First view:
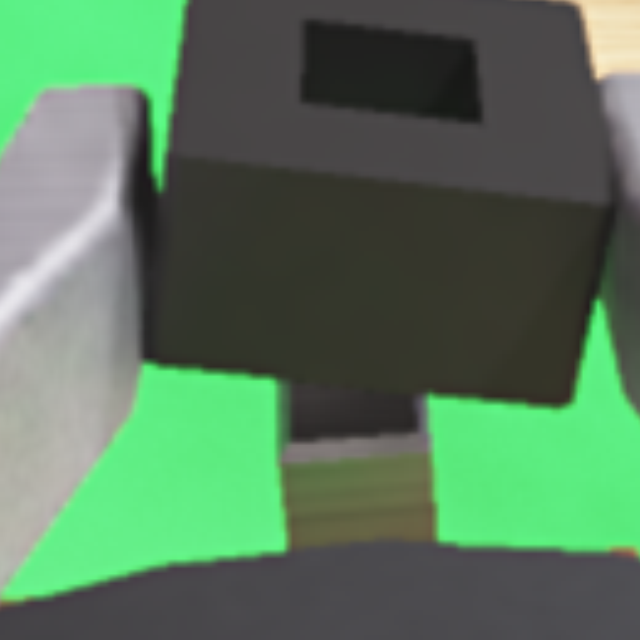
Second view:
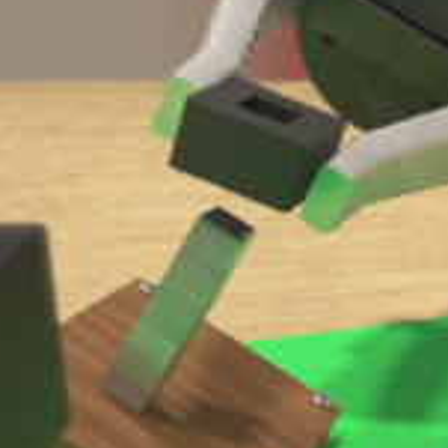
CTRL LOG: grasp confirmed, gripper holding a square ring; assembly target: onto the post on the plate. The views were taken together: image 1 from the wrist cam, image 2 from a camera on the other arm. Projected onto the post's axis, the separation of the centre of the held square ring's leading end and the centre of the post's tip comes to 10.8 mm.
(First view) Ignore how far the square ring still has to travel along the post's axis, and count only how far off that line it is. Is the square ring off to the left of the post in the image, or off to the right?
It's off to the right.
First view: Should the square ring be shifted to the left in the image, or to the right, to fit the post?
It should be shifted to the left.
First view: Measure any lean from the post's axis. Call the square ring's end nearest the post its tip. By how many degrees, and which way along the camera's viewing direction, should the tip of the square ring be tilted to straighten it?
5.7° away from the camera
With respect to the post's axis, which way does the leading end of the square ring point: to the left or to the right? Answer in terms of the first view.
left
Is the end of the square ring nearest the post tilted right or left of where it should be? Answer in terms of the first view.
left
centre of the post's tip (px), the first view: (351, 394)
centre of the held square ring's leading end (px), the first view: (357, 269)
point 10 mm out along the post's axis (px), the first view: (341, 280)
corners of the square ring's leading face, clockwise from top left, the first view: (167, 143), (543, 186), (576, 415), (136, 369)
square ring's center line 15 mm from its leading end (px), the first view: (390, 71)
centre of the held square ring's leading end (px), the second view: (250, 175)
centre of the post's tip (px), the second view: (230, 220)
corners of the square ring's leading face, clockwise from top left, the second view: (165, 166), (217, 138), (329, 184), (286, 215)
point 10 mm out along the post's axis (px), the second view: (253, 181)
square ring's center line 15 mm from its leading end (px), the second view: (270, 110)
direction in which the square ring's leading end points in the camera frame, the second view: [-0.34, 0.89, 0.30]
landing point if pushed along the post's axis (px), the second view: (225, 217)
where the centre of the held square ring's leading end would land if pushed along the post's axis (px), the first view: (368, 393)
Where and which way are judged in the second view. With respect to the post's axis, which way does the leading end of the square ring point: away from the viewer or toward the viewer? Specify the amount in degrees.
away, 3.8°
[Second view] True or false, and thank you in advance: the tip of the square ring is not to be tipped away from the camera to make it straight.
True
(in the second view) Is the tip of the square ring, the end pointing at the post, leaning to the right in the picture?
Yes
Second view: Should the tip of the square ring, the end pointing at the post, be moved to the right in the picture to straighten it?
No
